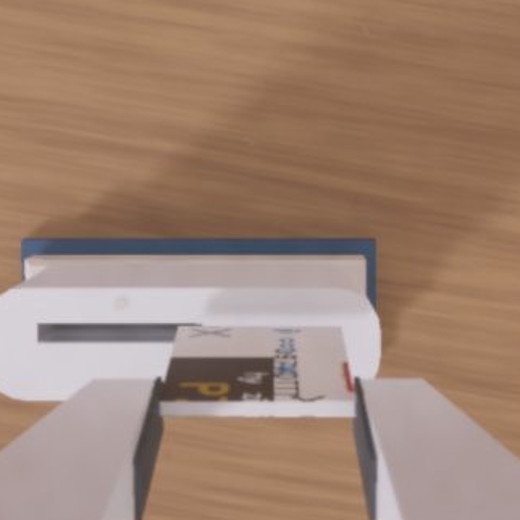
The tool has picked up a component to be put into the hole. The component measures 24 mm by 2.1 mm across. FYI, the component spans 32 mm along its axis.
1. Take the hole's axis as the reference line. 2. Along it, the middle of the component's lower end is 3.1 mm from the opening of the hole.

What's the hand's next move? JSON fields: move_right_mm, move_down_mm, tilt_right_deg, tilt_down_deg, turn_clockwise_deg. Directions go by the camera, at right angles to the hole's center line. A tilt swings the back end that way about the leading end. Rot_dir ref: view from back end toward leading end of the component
{"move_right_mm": -21.1, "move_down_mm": 0.7, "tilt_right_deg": 0, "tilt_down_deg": -7, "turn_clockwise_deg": 0}
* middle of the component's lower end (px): [260, 332]
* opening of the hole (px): [119, 333]
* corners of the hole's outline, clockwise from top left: [36, 323], [202, 323], [203, 343], [37, 343]
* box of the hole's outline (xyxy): [36, 323, 203, 343]
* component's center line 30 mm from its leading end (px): [257, 403]
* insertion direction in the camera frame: [0.00, -0.09, 1.00]
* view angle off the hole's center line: 12°
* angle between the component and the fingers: 0°
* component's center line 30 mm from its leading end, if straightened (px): [257, 373]
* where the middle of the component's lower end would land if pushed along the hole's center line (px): [260, 329]
